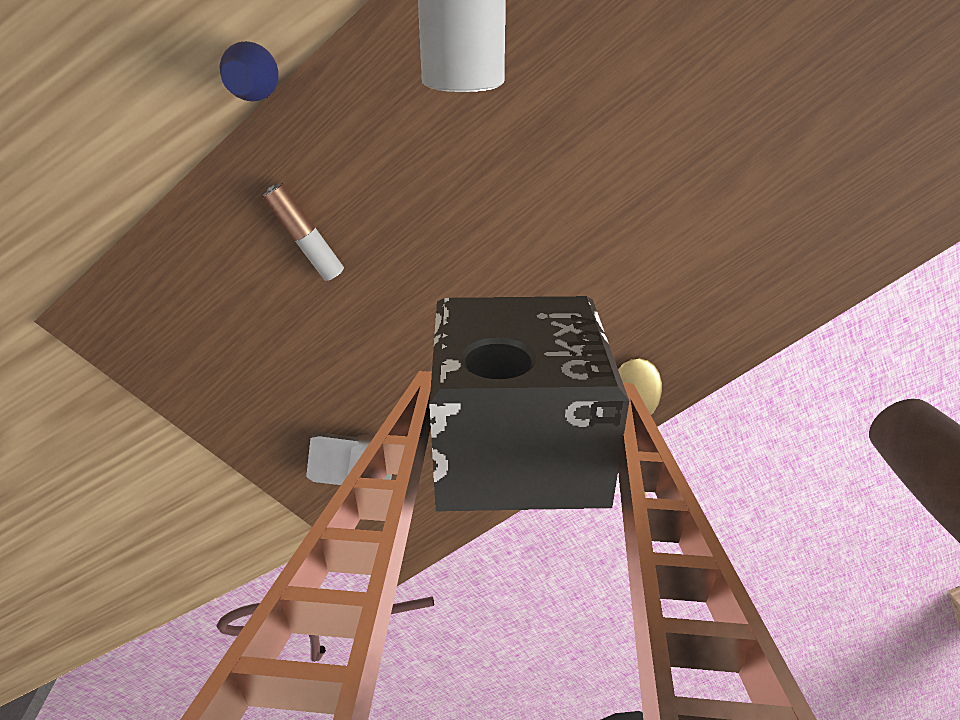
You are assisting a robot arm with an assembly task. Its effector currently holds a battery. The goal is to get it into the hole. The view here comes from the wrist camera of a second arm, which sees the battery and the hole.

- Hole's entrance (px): [498, 357]
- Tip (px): [463, 84]
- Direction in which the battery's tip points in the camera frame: [0.00, 0.84, 0.55]
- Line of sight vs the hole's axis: 57 degrees
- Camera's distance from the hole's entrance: 10.9 cm
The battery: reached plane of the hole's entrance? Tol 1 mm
No
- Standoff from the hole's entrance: 44 mm
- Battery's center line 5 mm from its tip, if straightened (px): [462, 41]
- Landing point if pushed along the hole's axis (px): [467, 369]
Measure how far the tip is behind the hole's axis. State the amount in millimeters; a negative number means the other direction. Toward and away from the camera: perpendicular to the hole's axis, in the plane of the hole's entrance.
-4
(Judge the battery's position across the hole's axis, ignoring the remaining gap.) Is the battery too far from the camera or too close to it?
Too close to the camera, by 4 mm.
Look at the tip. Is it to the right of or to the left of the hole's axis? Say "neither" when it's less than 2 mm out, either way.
Left
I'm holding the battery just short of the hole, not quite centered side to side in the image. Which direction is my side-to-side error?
Leftward.
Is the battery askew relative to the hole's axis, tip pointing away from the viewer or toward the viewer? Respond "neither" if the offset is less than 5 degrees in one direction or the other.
neither
